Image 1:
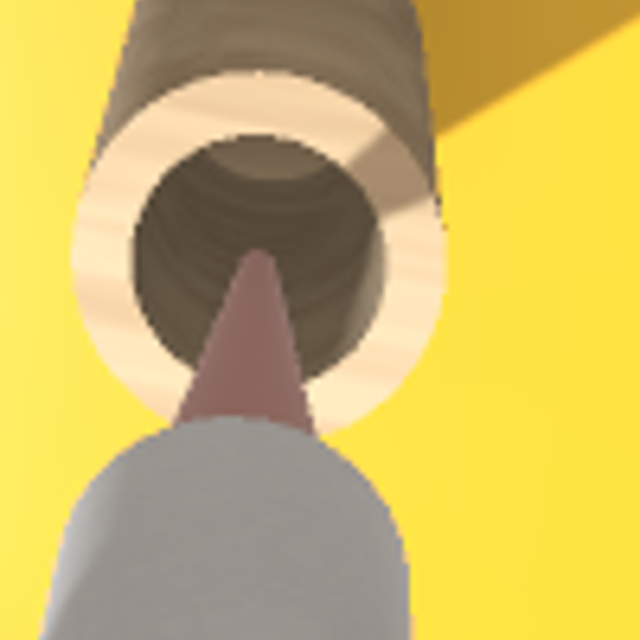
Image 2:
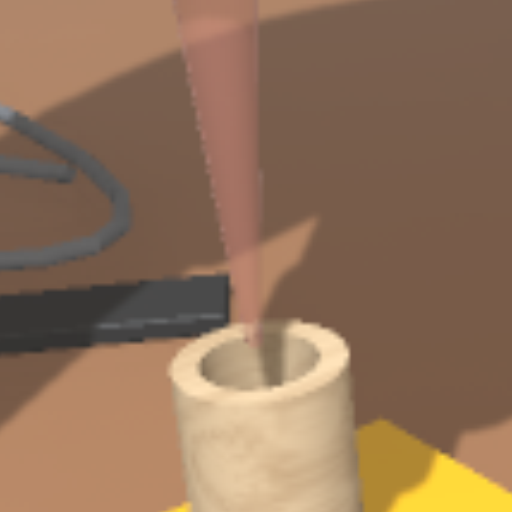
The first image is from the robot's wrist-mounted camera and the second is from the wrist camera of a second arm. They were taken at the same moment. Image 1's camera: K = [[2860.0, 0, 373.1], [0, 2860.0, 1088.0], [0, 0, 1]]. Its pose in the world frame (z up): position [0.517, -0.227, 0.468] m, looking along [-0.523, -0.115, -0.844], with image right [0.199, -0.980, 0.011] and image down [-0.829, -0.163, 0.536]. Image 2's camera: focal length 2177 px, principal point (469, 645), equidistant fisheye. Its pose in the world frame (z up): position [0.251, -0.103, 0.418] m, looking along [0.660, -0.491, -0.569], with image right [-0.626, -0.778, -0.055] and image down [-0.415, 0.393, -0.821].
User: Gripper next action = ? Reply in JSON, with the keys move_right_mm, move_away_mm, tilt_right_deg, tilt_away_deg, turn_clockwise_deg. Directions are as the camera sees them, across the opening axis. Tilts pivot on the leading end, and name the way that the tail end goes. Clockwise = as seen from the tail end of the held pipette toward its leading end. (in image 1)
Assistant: {"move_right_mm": 0.1, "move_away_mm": 0.6, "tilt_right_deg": 0, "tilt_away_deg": 0, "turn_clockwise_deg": 0}
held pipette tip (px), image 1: (257, 267)
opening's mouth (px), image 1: (259, 265)
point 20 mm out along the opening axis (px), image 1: (250, 370)
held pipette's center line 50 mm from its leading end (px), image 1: (233, 584)
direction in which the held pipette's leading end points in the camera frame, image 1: [-0.01, -0.53, 0.85]
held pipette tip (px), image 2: (254, 343)
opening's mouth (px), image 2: (259, 361)
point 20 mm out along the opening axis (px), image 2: (242, 217)
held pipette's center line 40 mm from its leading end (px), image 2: (220, 46)
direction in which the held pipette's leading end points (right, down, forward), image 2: [0.06, 0.82, 0.57]
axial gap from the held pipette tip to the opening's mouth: 2.4 mm
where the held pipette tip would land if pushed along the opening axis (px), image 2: (255, 359)
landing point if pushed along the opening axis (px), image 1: (258, 256)

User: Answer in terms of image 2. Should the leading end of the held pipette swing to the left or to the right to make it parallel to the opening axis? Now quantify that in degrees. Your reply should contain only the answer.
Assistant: 0 deg
